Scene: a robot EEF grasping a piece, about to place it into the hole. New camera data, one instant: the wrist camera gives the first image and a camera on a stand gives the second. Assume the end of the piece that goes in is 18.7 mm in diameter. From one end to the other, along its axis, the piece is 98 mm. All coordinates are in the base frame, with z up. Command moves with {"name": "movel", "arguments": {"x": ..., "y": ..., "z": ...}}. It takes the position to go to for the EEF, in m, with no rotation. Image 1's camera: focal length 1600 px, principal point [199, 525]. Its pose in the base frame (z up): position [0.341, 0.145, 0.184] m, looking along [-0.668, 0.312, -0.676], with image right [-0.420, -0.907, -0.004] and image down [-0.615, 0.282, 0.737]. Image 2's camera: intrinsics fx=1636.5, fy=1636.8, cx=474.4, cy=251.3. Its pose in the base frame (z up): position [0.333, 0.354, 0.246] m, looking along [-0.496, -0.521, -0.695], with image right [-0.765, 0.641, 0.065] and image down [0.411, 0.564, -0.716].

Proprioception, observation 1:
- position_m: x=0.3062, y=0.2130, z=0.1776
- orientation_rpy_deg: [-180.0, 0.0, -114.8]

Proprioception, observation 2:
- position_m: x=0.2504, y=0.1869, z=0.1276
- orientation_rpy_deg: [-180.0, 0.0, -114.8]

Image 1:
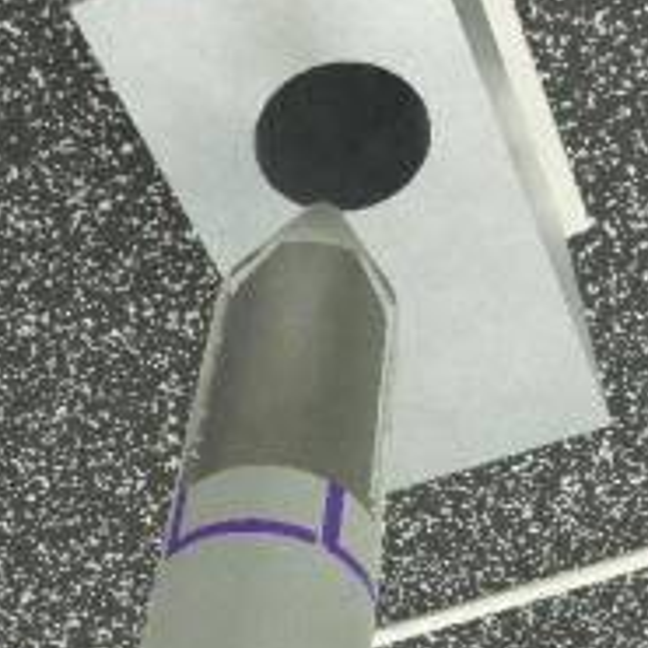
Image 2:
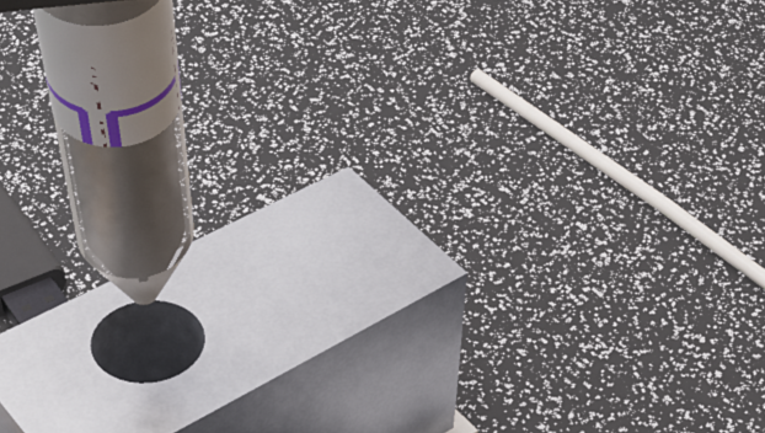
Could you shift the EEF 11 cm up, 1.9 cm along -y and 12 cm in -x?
{"name": "movel", "arguments": {"x": 0.1304, "y": 0.1679, "z": 0.2376}}
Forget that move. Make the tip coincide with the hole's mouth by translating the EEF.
{"name": "movel", "arguments": {"x": 0.2493, "y": 0.1842, "z": 0.1127}}
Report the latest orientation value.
[-180.0, 0.0, -114.8]
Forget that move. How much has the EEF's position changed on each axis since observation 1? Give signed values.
x=-0.0558, y=-0.0261, z=-0.0500
